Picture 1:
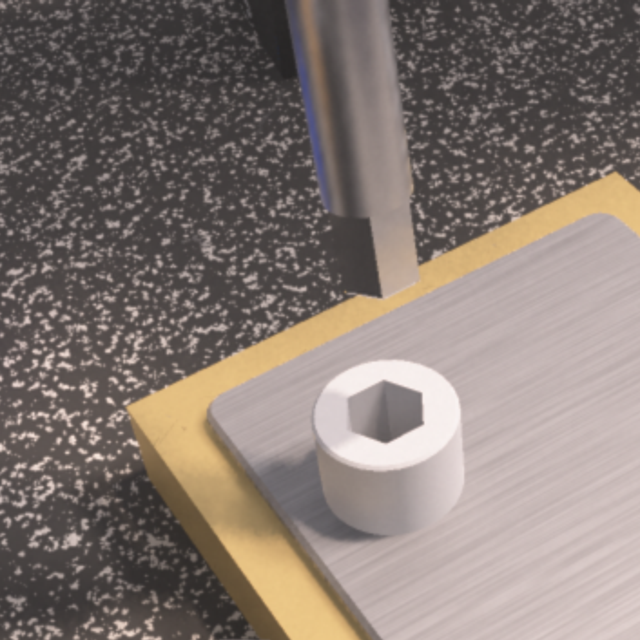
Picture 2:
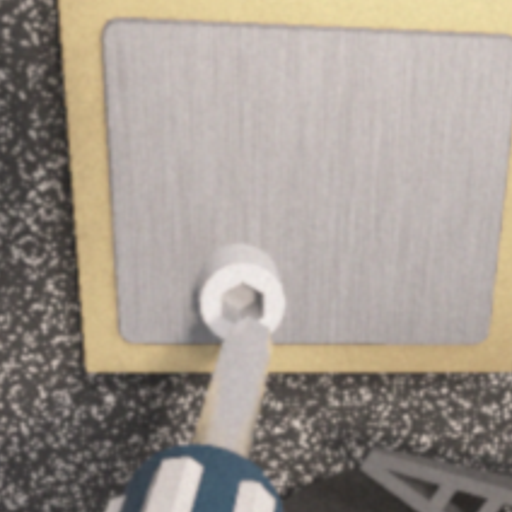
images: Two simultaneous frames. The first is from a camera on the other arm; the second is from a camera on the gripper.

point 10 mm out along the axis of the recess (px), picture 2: [245, 324]
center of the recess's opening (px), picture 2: [242, 305]
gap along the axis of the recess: 19.7 mm

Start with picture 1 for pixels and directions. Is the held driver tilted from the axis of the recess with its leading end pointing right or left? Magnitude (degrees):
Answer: right, 2.1°

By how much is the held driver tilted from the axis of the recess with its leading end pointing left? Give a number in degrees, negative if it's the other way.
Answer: -2.1
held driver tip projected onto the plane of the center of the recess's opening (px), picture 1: [395, 408]
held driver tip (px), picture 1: [380, 278]
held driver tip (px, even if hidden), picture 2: [250, 338]
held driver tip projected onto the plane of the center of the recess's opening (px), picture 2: [244, 299]
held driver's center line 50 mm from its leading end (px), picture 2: [219, 453]

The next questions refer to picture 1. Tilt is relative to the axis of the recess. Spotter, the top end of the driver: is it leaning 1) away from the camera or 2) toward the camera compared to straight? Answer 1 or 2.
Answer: 1

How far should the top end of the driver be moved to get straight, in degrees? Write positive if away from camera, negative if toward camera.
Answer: -8.8°

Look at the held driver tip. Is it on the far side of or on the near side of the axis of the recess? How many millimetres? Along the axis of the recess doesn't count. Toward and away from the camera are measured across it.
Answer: far side, 0.3 mm
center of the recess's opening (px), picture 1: [385, 411]

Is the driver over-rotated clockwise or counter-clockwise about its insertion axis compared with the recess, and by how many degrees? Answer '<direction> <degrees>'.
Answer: counter-clockwise 3.6
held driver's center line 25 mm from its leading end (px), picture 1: [344, 48]
